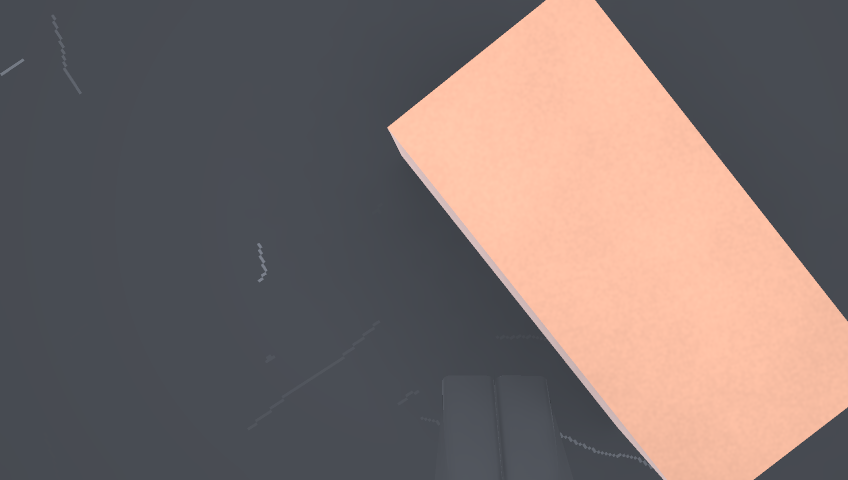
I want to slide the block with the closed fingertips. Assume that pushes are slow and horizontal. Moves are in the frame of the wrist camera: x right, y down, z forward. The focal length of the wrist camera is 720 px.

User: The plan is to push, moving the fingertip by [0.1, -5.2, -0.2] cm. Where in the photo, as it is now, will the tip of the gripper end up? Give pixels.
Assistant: [501, 86]

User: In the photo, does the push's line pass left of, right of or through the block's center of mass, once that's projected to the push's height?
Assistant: Left of it

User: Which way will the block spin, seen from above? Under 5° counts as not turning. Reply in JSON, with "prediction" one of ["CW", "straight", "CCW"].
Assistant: {"prediction": "CW"}

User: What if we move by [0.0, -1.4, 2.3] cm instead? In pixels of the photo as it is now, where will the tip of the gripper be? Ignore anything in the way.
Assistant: [481, 302]

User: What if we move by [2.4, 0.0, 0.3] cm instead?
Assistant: [630, 394]
